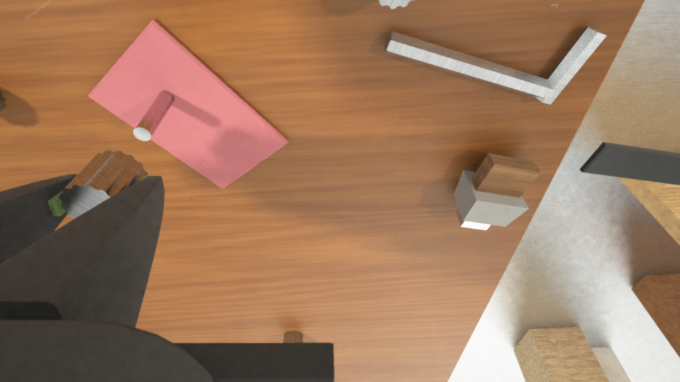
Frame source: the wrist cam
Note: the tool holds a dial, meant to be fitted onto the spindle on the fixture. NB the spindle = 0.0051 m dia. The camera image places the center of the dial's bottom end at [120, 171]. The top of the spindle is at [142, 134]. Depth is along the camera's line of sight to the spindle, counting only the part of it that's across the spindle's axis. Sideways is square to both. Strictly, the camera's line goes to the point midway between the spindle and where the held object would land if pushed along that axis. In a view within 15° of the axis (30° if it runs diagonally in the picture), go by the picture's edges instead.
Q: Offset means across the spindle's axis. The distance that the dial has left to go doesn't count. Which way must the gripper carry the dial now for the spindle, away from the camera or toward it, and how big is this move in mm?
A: Toward the camera, 4.0 mm.
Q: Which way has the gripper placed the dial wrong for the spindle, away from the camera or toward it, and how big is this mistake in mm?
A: Away from the camera, 4.0 mm.
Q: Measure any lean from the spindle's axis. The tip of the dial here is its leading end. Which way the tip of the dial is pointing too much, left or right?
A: It points too much to the right.
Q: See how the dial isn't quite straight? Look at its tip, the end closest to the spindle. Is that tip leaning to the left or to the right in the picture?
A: Right
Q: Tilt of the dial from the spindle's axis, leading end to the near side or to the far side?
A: far side
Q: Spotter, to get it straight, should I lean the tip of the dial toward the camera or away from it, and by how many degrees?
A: Toward the camera, 5°
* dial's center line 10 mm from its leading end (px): [103, 193]
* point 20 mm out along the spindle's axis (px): [113, 177]
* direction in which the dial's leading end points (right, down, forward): [-0.03, -0.61, 0.79]
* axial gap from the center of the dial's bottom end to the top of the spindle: 13.6 mm
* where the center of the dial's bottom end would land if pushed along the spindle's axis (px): [139, 143]
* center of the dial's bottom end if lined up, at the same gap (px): [123, 162]
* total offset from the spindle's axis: 4.1 mm
